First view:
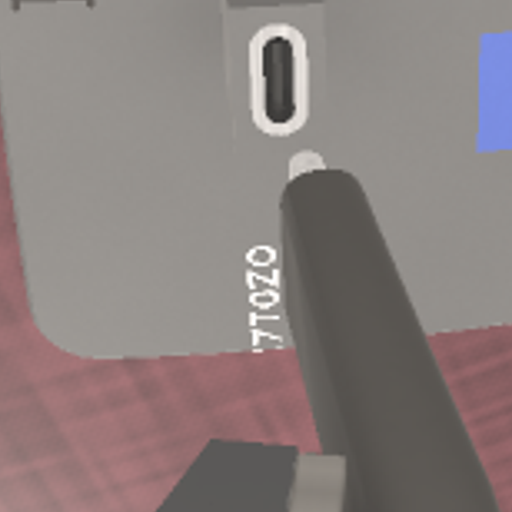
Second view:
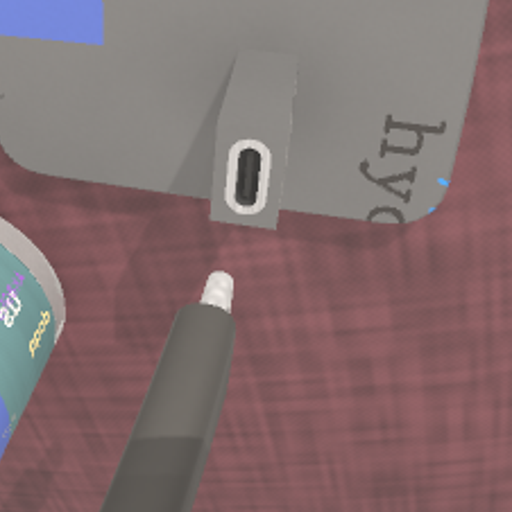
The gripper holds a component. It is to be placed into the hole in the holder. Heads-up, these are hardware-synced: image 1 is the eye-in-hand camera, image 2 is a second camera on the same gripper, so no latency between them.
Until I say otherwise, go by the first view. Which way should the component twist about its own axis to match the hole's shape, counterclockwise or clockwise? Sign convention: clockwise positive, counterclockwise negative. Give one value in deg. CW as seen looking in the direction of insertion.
0
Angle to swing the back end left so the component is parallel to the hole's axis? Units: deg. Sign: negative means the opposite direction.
2
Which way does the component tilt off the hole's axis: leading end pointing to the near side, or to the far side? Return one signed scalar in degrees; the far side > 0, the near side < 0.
0
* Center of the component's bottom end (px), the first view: (306, 200)
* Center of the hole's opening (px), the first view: (278, 80)
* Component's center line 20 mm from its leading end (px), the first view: (359, 362)
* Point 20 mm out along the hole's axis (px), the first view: (303, 184)
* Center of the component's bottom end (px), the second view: (218, 302)
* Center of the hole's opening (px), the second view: (247, 177)
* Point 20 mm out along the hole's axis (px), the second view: (222, 285)
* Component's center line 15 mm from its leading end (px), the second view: (182, 415)
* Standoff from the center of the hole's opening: 22.6 mm
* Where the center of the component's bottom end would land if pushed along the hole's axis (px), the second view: (248, 178)
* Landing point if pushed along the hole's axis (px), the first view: (278, 80)
